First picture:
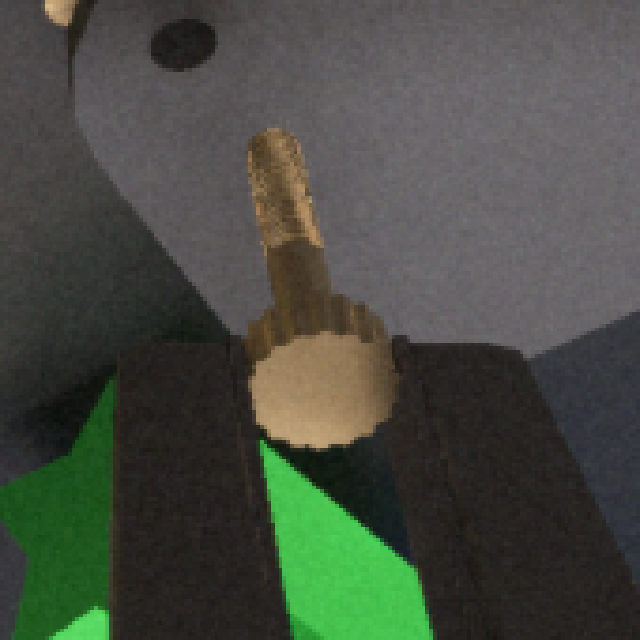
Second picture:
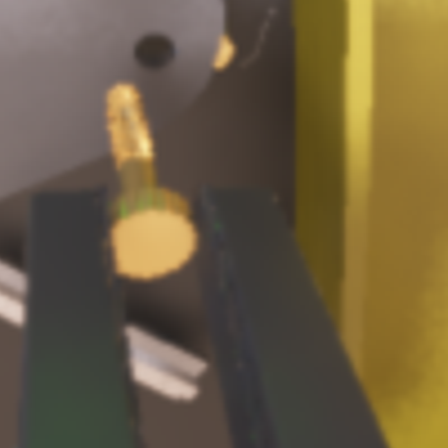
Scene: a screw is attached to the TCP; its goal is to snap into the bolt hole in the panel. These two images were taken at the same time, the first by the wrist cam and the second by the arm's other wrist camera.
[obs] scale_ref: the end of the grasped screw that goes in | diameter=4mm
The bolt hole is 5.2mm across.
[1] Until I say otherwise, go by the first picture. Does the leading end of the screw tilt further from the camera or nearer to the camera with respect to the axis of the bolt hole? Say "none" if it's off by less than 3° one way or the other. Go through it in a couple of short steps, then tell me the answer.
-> Leading end at (272, 149)
20 mm back along its center line: (312, 342)
If it were straight, that would be at (340, 367)
The difference has a component of 28.7 px nearer to the camera
At about 10.19 px/mm, that's 28.7 / 10.19 = 2.8 mm
Its back end leans asin(2.8 / 20) = 8° that way, so its leading end points further from the camera
So: further

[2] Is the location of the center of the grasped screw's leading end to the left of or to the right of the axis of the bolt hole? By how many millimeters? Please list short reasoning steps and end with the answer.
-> Leading end at (272, 149), bolt hole at (183, 45)
Gap along the axis ≈ 11.7 mm
Pushed straight in, it lands at (239, 41)
Its miss has a component of 54.5 px to the right
Scale that way ≈ 13.28 px/mm
Offset = 54.5 / 13.28 = 4.1 mm
So: 4.1 mm right

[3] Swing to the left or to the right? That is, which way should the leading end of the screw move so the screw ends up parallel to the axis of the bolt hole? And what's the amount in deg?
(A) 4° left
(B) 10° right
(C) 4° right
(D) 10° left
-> A

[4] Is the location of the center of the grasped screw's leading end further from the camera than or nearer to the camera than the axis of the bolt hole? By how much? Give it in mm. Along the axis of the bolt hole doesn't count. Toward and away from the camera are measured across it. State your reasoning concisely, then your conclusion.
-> The first picture: leading end at (272, 149), bolt hole at (183, 45)
The second picture: leading end at (122, 98), bolt hole at (154, 51)
Let g be the gap along the axis, d the offset away from the first picture's camera, and s the offset to the right in the first picture
s ≈ 4.1 mm
In the first picture it looks 8.8 mm out along the axis: 0.68 g + 0.73 d - 0.01 s = 8.8
In the second picture it looks 5.1 mm out along the axis: 0.49 g - 0.86 d + 0.11 s = 5.1
Solving: g = 11.7 mm, d = 1.2 mm
So: 1.2 mm further

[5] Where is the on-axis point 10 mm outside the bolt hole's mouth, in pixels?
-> (208, 136)

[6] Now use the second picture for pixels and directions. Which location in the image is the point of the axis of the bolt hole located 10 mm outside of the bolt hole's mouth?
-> (158, 92)

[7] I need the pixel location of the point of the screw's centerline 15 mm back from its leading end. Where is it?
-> (138, 184)

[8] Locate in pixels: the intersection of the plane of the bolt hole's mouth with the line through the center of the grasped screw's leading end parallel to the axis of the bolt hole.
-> (120, 49)

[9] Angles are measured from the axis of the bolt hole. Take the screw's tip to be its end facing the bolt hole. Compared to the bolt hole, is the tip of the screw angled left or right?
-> Left.

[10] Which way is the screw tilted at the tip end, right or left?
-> Left
